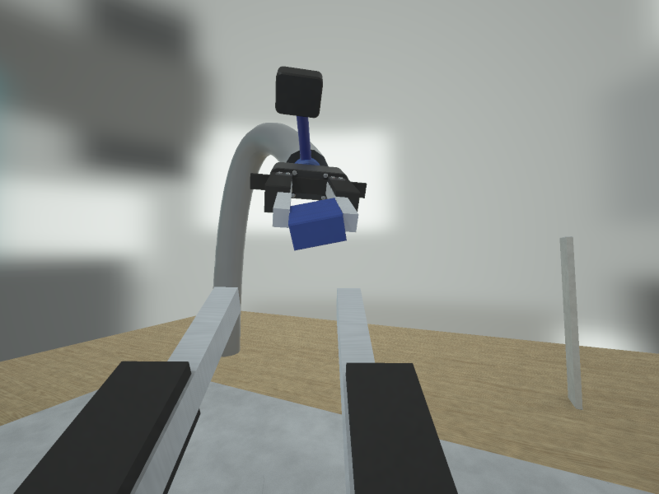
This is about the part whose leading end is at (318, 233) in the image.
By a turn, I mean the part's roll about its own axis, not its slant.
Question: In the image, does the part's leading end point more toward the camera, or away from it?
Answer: toward
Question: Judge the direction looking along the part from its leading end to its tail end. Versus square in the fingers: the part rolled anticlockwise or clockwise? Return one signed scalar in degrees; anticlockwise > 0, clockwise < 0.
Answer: +15
